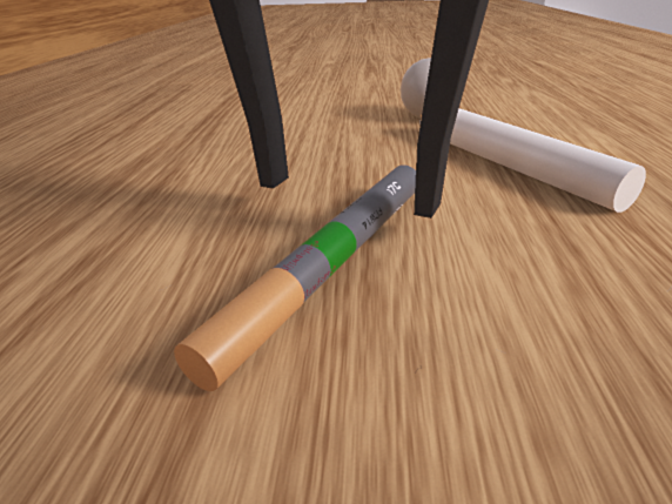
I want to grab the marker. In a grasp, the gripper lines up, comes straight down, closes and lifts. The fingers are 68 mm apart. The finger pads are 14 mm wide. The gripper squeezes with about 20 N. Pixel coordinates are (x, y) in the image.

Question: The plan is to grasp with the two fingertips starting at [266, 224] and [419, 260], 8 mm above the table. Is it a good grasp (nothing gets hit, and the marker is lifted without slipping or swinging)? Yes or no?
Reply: Yes
